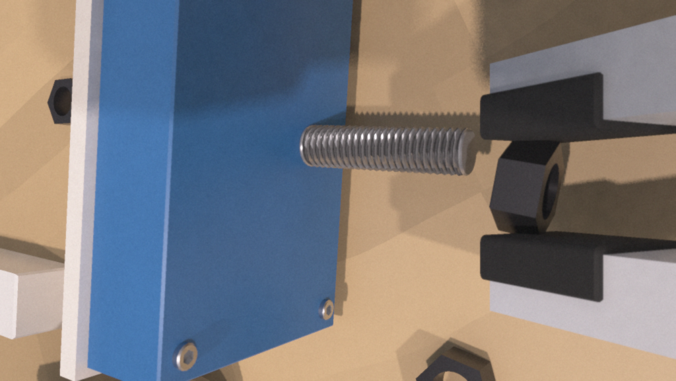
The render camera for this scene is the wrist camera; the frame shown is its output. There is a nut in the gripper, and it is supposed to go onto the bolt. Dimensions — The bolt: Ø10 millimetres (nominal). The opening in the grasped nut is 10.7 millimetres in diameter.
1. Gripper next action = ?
Swing the nut's tail end 6.7 degrees toward the top of the picture, pivoting on its leading end. Move the nut 6 mm toward the top of the picture and 1 mm to the far side. Then slide it straight on.

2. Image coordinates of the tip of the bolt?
x=469, y=152

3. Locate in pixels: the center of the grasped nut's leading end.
x=505, y=183

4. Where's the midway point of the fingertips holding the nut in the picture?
x=520, y=187

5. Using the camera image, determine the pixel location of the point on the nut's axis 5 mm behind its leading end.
x=531, y=188

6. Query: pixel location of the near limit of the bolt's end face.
x=461, y=151

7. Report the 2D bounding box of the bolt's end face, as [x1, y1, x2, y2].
[461, 128, 477, 175]

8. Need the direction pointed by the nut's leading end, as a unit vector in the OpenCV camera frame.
[-0.83, -0.19, 0.52]

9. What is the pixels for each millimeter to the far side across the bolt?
1.6

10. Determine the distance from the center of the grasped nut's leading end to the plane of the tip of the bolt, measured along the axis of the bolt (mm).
8 mm

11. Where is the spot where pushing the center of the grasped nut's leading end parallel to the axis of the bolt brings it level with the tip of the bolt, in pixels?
x=465, y=180
